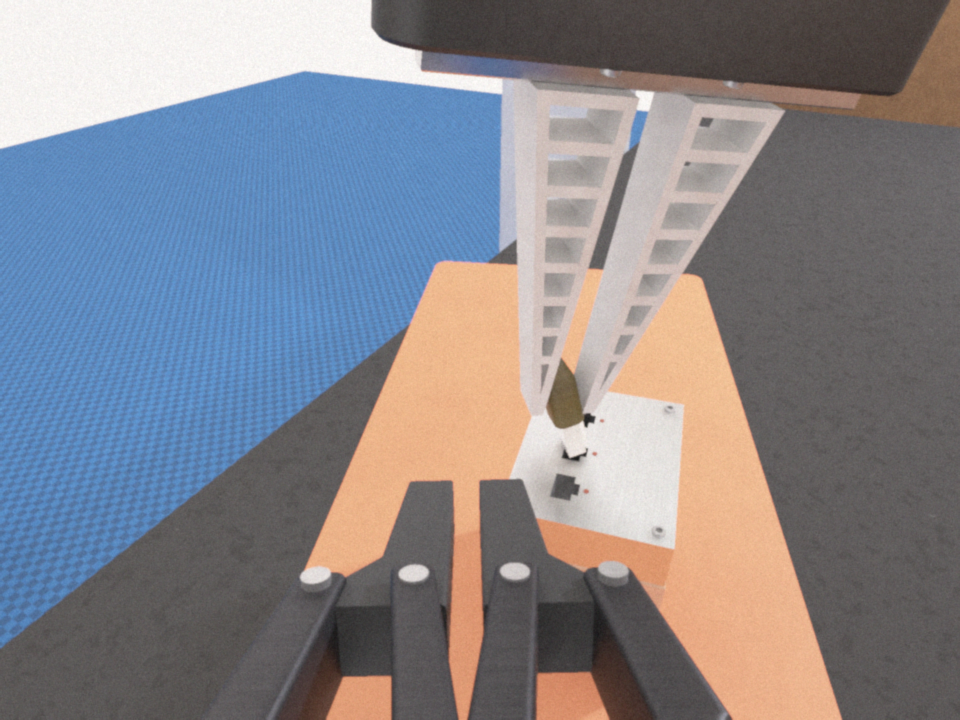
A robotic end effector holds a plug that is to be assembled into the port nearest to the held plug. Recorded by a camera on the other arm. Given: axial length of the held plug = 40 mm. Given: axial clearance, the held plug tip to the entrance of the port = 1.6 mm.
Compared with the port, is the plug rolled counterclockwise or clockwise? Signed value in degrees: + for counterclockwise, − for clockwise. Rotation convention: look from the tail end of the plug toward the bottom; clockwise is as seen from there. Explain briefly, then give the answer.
Across its bottom, its midline runs from (562, 450) to (583, 442)
Matched to the port, that would run from (561, 446) to (584, 446)
So it's rolled about 30° counterclockwise
Final answer: 30

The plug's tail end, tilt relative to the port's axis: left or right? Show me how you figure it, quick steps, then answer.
Bottom at (572, 446)
30 mm back along its center line: (557, 383)
If it were straight, that would be at (579, 385)
The difference has a component of 22.2 px left
At about 2.78 px/mm, that's 22.2 / 2.78 = 8.0 mm
Its tail end leans asin(8.0 / 30) = 15° that way, so its bottom points right
Final answer: left
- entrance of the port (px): (572, 449)
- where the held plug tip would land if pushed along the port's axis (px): (572, 449)
